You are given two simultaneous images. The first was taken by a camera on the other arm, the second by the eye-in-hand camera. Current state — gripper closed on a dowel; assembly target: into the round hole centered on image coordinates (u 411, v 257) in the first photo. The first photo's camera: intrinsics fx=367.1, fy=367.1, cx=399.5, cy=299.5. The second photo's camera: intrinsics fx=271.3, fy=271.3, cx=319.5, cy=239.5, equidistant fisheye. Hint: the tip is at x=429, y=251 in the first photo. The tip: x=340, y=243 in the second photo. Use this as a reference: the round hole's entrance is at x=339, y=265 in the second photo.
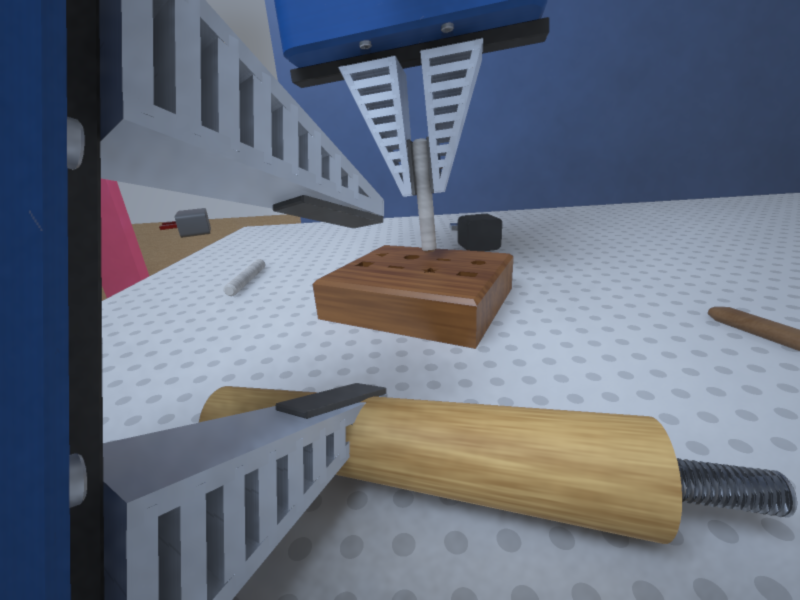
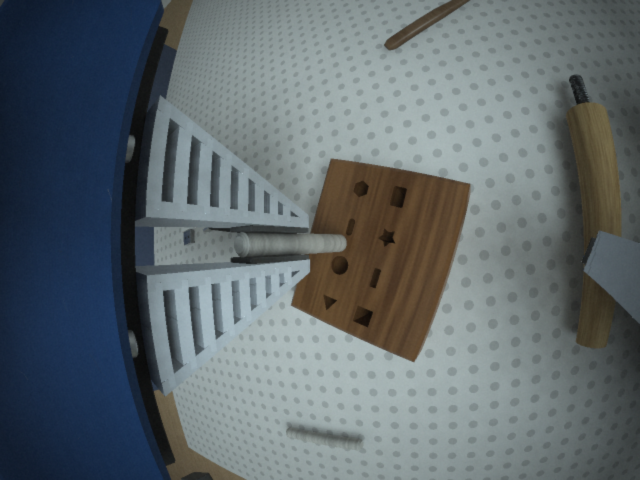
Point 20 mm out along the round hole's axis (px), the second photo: x=316, y=265
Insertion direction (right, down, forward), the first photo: [0.06, 0.92, 0.39]
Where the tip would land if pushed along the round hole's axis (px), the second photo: x=344, y=243
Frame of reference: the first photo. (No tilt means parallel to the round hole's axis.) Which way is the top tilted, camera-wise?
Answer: Away from the camera.
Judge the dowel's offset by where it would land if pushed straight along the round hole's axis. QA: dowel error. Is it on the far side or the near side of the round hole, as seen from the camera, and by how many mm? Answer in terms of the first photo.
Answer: Near side, 4 mm
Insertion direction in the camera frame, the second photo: [0.52, 0.07, 0.85]
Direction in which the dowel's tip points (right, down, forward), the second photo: [0.61, 0.00, 0.79]
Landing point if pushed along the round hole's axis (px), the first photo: x=429, y=258
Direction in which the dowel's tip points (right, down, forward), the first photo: [0.11, 0.96, 0.26]
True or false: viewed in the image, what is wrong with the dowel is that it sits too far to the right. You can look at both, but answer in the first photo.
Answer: True
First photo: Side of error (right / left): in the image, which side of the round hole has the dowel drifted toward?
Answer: Right
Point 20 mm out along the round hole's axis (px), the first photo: x=409, y=219
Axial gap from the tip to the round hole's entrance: 4 mm
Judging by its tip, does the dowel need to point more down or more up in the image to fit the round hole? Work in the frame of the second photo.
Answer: down
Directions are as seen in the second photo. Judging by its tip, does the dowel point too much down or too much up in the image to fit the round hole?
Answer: up
